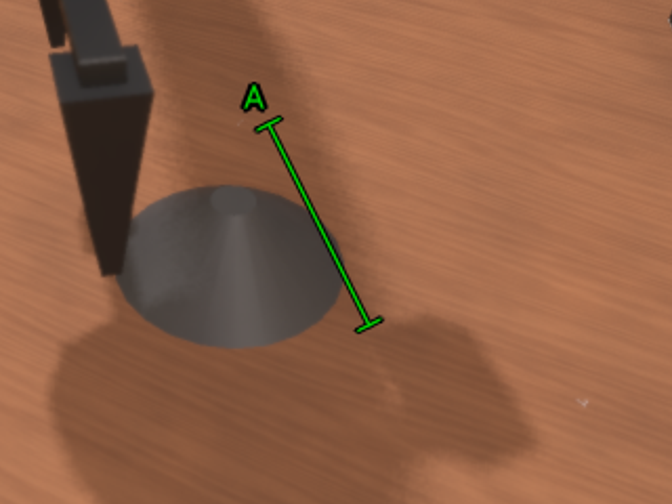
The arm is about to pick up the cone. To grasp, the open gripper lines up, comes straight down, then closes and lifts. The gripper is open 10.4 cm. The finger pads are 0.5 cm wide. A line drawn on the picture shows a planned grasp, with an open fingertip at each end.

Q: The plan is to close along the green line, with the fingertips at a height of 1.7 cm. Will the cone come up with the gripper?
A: No
